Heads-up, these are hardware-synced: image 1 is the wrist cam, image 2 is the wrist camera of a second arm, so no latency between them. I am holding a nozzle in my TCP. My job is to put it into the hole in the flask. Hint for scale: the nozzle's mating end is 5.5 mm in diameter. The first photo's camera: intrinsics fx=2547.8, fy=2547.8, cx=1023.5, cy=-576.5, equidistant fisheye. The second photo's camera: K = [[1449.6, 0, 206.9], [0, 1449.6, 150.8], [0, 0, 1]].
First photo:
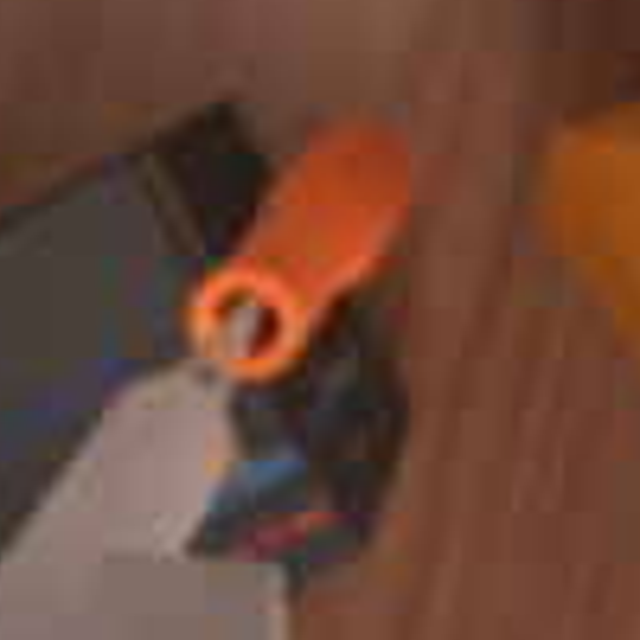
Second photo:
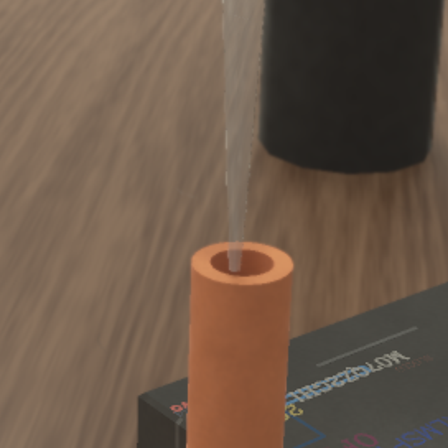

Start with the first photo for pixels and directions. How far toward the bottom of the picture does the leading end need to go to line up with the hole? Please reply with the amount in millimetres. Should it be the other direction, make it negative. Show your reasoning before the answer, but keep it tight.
Leading end at (258, 292), hole at (246, 323)
Gap along the axis ≈ 0.7 mm
Pushed straight in, it lands at (259, 291)
Its miss has a component of 32.9 px toward the top of the picture
Scale that way ≈ 11.27 px/mm
Offset = 32.9 / 11.27 = 2.9 mm
=> 2.9

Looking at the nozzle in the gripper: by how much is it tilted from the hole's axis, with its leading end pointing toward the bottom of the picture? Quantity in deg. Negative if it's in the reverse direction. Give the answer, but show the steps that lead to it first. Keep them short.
Leading end at (258, 292)
50 mm back along its center line: (151, 466)
If it were straight, that would be at (154, 423)
The difference has a component of 43.5 px toward the bottom of the picture
At about 14.28 px/mm, that's 43.5 / 14.28 = 3.0 mm
Its back end leans asin(3.0 / 50) = 3° that way, so its leading end points toward the top of the picture
=> -3
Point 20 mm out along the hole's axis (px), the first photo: (209, 371)
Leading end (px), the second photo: (234, 269)
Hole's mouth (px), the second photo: (242, 262)
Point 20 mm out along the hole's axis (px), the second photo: (250, 62)
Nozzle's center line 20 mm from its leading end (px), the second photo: (241, 61)
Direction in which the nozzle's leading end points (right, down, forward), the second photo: [-0.03, 0.96, 0.29]
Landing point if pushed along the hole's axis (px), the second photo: (234, 276)

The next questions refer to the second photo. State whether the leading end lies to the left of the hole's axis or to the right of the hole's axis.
Left

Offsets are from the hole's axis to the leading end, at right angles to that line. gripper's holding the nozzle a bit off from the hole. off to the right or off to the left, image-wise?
to the left

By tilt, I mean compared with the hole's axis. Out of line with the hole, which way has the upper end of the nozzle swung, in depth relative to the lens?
Away from the lens

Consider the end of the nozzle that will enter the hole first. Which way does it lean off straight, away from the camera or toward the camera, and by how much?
Toward the camera, 4°
